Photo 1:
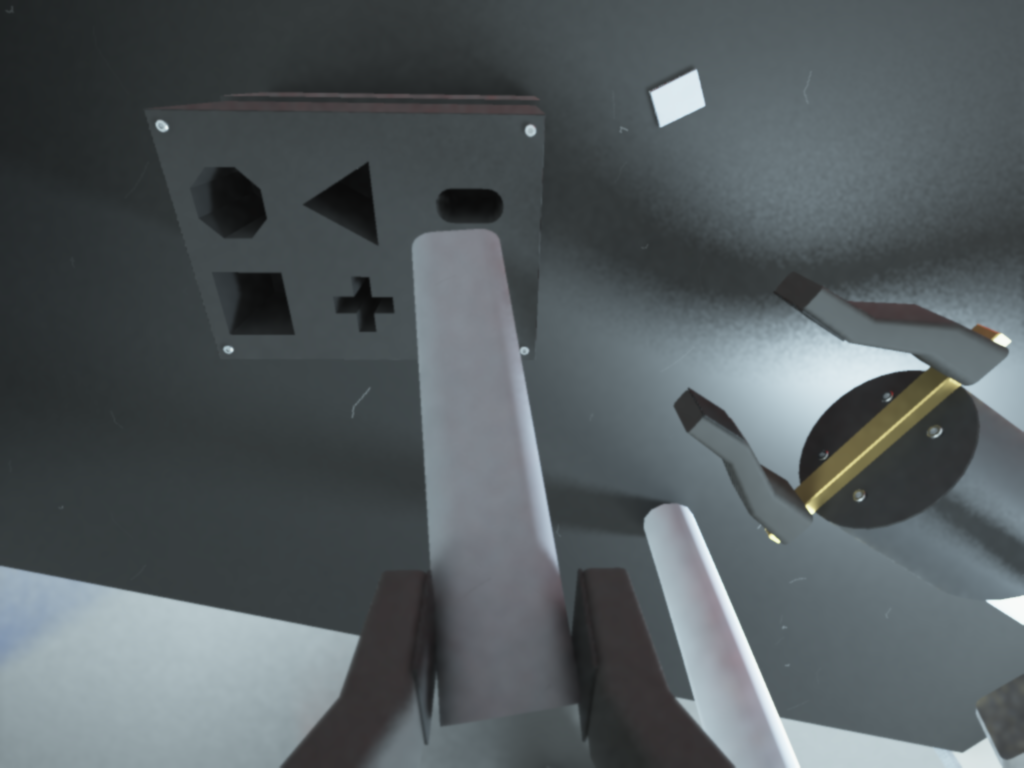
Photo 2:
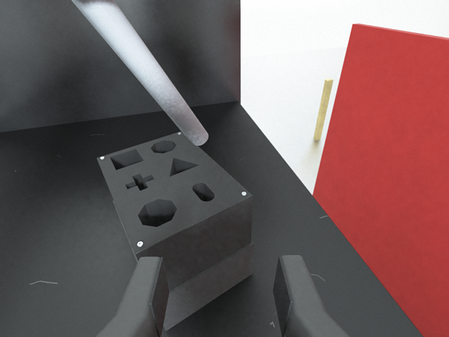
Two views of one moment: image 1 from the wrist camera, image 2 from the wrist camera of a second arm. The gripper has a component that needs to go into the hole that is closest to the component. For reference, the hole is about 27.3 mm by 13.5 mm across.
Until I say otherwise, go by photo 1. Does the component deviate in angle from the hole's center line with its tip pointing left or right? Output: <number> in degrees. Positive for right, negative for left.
-7

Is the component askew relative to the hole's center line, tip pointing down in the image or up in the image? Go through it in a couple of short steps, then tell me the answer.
Tip at (456, 247)
50 mm back along its center line: (473, 386)
If it were straight, that would be at (439, 310)
The difference has a component of 87.5 px down in the image
At about 3.72 px/mm, that's 87.5 / 3.72 = 23.5 mm
Its back end leans asin(23.5 / 50) = 28° that way, so its tip points up in the image
Answer: Up

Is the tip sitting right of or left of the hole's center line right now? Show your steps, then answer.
Tip at (456, 247), hole at (469, 206)
Gap along the axis ≈ 58.2 mm
Pushed straight in, it lands at (467, 206)
Its miss has a component of 2.3 px left
Scale that way ≈ 2.49 px/mm
Offset = 2.3 / 2.49 = 0.9 mm
Answer: Left

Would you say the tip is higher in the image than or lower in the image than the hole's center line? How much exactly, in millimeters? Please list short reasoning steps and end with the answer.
Tip at (456, 247), hole at (469, 206)
Gap along the axis ≈ 58.2 mm
Pushed straight in, it lands at (467, 206)
Its miss has a component of 0.2 px up in the image
Scale that way ≈ 2.57 px/mm
Offset = 0.2 / 2.57 = 0.1 mm
Answer: 0.1 mm higher

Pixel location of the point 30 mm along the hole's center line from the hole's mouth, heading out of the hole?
(465, 224)

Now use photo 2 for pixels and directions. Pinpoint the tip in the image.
(195, 133)

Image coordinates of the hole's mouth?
(203, 191)

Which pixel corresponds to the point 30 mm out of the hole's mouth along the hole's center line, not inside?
(199, 164)

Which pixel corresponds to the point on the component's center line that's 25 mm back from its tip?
(178, 112)

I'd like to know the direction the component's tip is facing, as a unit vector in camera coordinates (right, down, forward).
[0.36, 0.47, 0.81]

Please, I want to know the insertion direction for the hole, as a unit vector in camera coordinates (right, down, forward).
[0.04, 0.80, 0.60]

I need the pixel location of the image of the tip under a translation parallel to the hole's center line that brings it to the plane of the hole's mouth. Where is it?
(202, 191)
